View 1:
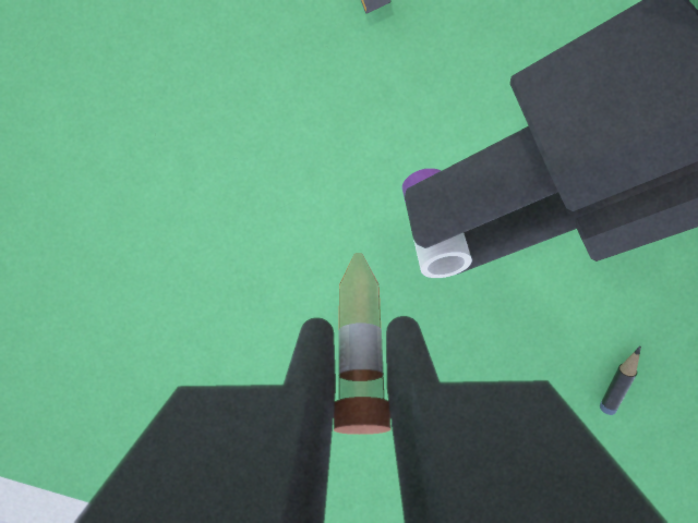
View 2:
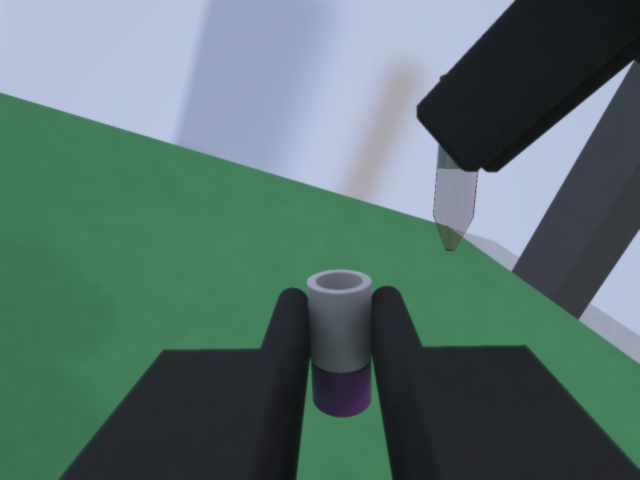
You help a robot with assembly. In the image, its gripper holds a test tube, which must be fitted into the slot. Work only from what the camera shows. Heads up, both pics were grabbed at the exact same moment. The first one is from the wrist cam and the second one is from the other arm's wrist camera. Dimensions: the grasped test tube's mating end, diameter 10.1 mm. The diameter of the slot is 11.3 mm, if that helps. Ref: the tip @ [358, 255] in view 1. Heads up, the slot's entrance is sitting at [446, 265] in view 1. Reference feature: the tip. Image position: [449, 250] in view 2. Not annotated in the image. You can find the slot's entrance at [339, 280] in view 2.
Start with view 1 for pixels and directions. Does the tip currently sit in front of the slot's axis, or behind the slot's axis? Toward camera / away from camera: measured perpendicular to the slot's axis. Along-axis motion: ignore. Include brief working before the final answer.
View 1: tip at [358, 255], slot at [446, 265]
View 2: tip at [449, 250], slot at [339, 280]
Let g be the gap along the axis, d the offset away from view 1's camera, and s the offset to the right in view 1
s ≈ -23.2 mm
In view 1 it looks -8.3 mm out along the axis: 0.89 g + 0.45 d + 0.05 s = -8.3
In view 2 it looks 29.3 mm across the axis (right is positive): -0.92 d - 0.4 s = 29.3
Solving: g = 3.0 mm, d = -21.8 mm
Answer: In front

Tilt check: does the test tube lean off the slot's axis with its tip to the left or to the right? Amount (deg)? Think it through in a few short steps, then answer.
Tip at [358, 255]
30 mm back along its center line: [360, 368]
If it were straight, that would be at [375, 367]
The difference has a component of 14.0 px to the left
At about 4.38 px/mm, that's 14.0 / 4.38 = 3.2 mm
Its rear end leans asin(3.2 / 30) = 6° that way, so its tip points to the right
Answer: 6 degrees right

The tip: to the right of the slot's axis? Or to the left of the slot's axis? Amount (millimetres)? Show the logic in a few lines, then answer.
Tip at [358, 255], slot at [446, 265]
Gap along the axis ≈ 3.0 mm
Pushed straight in, it lands at [356, 245]
Its miss has a component of 82.6 px to the left
Scale that way ≈ 3.56 px/mm
Offset = 82.6 / 3.56 = 23.2 mm
Answer: 23.2 mm left
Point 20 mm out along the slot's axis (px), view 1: [462, 327]
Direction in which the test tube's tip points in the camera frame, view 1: [-0.01, -0.86, 0.50]
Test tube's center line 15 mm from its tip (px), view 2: [455, 192]
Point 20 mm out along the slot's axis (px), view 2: [336, 197]
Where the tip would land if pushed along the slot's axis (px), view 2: [449, 261]

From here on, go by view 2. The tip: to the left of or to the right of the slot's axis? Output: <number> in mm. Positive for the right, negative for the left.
27.1

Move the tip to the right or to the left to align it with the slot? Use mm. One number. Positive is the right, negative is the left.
-27.1
